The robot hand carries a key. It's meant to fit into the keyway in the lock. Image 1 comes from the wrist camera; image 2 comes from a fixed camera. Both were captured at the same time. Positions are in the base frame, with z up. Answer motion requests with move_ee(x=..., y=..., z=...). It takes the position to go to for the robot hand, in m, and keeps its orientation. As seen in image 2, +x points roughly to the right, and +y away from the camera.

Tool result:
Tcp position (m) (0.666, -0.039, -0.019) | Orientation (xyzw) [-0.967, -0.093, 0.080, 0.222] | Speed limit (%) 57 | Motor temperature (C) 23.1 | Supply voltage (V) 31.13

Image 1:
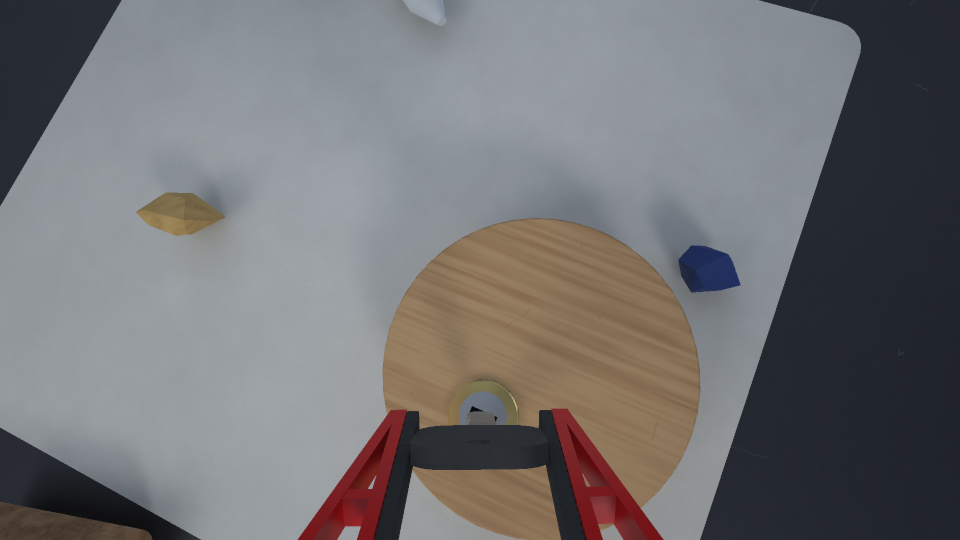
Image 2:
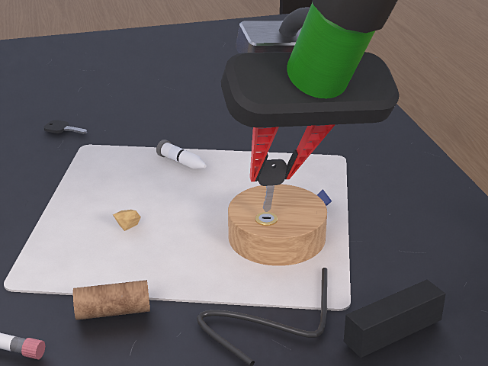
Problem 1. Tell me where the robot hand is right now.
(0.666, -0.039, -0.019)
